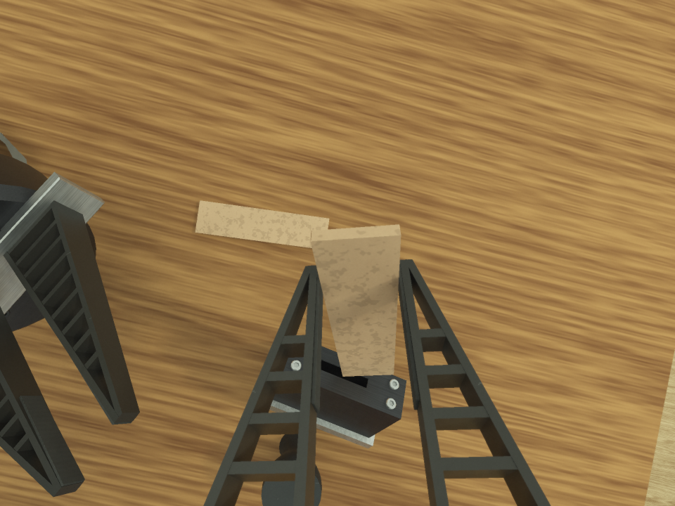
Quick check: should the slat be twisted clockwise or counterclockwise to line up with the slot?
clockwise

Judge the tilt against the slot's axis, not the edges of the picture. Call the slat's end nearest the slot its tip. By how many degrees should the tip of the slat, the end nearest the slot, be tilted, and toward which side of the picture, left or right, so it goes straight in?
22.3° to the left

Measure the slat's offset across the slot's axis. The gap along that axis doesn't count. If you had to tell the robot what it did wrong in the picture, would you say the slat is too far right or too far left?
I'd say it's too far right.

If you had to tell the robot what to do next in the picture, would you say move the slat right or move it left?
I'd say move it left.

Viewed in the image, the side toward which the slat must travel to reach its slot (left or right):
Left
